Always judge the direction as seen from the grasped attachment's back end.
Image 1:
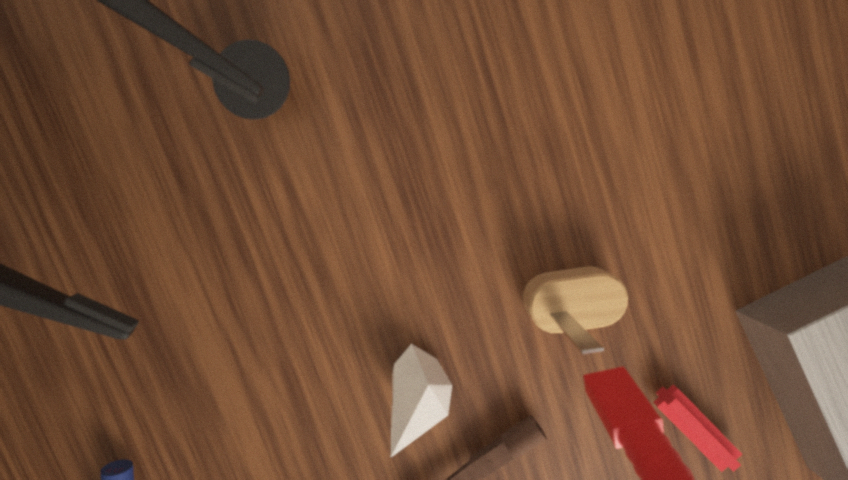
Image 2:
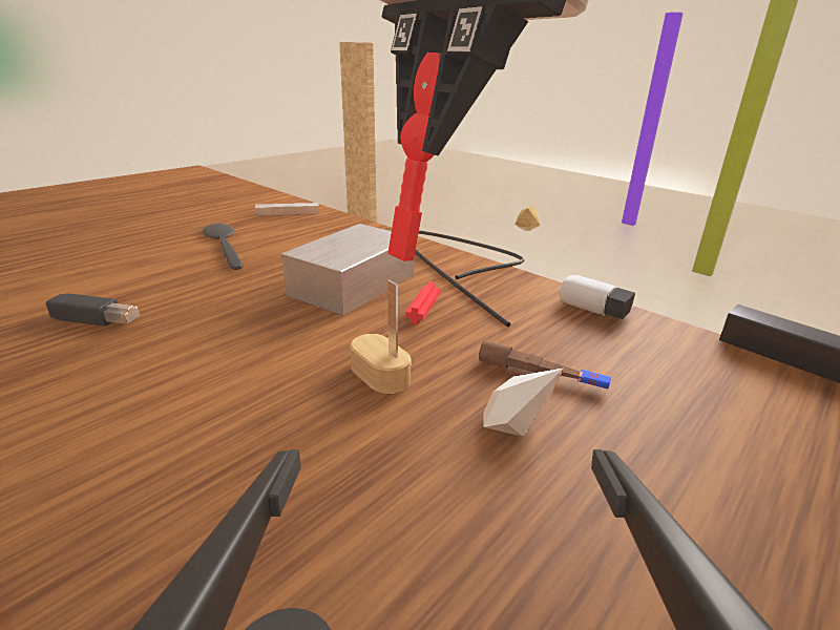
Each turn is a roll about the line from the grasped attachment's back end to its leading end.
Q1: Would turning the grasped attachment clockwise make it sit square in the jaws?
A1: Yes
